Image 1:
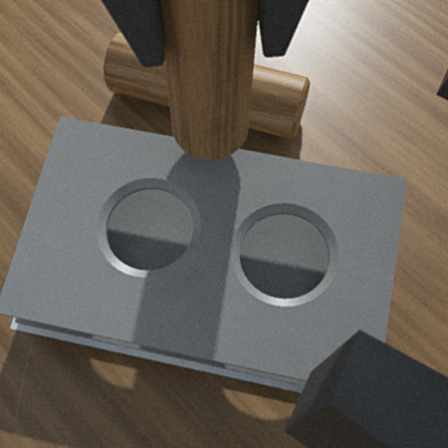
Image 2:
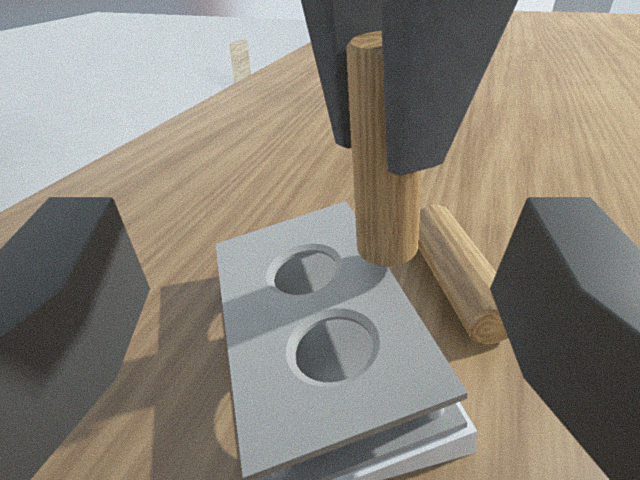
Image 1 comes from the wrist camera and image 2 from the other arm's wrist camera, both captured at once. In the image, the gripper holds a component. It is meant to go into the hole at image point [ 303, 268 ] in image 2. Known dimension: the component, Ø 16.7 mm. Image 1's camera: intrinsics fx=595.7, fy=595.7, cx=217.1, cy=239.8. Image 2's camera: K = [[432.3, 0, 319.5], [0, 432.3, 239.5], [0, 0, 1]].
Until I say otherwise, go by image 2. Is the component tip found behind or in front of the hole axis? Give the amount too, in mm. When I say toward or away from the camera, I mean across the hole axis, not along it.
in front, 5 mm
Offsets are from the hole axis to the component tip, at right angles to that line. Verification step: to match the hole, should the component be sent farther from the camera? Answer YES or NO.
YES
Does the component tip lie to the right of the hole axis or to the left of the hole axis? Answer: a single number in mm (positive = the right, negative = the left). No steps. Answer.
24
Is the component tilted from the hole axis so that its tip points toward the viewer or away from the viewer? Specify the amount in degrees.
0°
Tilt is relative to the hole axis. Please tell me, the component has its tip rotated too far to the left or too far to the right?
Too far to the left.
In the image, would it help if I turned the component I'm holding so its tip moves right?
Yes
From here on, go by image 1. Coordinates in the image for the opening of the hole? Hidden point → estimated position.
[148, 226]
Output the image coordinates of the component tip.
[210, 129]
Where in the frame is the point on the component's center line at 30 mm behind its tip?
[209, 30]
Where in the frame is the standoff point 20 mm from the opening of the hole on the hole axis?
[132, 191]
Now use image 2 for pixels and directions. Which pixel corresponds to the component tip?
[386, 248]
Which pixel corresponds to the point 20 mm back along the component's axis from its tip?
[387, 186]
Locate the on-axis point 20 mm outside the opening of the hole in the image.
[286, 213]
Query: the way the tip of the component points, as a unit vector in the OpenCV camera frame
[0.09, 0.79, 0.60]
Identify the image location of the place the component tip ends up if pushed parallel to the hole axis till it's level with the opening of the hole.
[388, 260]
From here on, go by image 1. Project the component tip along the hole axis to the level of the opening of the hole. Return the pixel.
[211, 139]
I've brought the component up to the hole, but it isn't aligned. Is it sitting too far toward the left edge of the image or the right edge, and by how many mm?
The right edge, 18 mm
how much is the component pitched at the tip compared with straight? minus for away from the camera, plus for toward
+5°
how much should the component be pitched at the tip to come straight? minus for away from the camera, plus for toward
-5°
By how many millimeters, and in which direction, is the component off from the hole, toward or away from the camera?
17 mm away from the camera
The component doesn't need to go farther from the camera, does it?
No, it doesn't.
